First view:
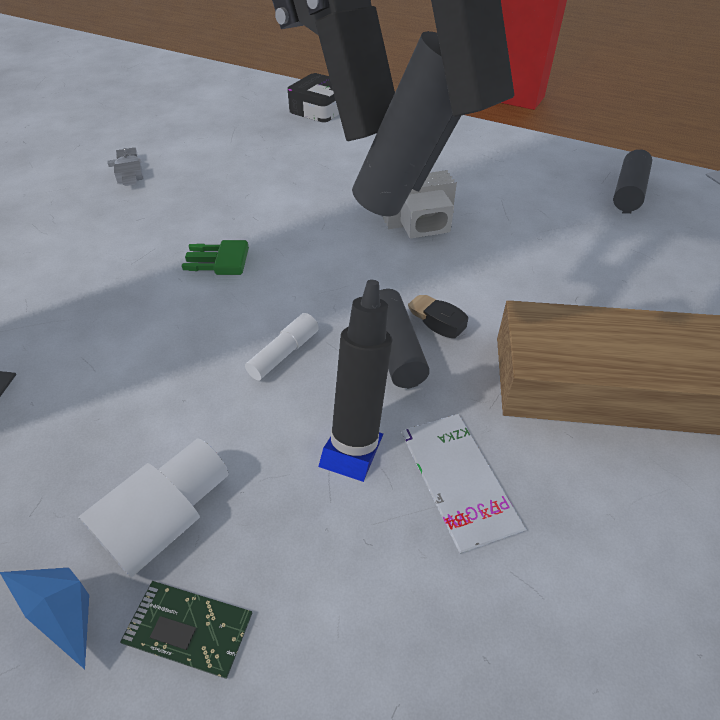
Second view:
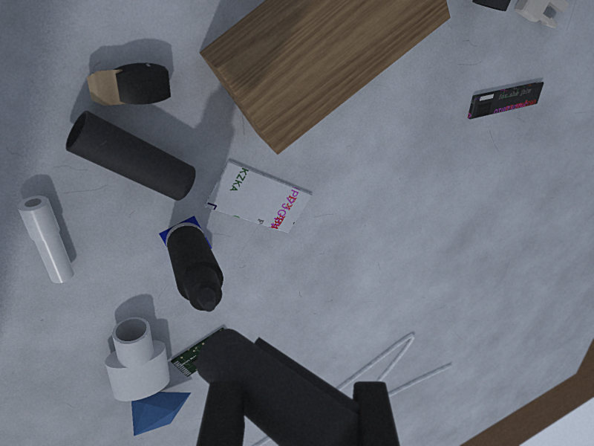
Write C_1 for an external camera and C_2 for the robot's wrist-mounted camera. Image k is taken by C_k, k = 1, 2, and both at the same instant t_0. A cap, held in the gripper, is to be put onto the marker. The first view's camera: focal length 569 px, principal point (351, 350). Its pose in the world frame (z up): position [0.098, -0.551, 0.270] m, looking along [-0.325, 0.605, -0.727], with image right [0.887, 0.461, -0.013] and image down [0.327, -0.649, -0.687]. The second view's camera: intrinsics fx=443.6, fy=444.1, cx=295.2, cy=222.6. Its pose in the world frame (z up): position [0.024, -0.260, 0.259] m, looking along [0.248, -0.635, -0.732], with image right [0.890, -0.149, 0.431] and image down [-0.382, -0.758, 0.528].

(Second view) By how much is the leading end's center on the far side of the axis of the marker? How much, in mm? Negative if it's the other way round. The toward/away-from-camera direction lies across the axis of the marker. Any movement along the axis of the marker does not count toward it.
0

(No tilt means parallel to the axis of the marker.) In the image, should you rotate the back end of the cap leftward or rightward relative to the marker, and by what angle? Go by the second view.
Leftward, 23°

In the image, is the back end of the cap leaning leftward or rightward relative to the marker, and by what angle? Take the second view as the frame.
Rightward, 23°

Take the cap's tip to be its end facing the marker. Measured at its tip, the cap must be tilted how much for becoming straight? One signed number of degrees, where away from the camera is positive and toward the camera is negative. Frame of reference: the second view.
+7°
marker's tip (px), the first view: (373, 282)
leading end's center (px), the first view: (376, 198)
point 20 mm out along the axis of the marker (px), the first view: (378, 232)
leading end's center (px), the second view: (219, 354)
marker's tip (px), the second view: (209, 306)
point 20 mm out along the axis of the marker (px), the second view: (218, 332)
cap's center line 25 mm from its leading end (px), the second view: (266, 390)
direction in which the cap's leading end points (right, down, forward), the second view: [-0.69, -0.25, 0.67]
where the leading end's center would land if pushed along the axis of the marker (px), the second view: (204, 309)
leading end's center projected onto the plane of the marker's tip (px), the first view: (367, 280)

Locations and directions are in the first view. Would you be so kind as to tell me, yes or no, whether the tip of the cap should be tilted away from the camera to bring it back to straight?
No

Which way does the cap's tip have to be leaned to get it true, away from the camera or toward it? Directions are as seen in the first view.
Toward
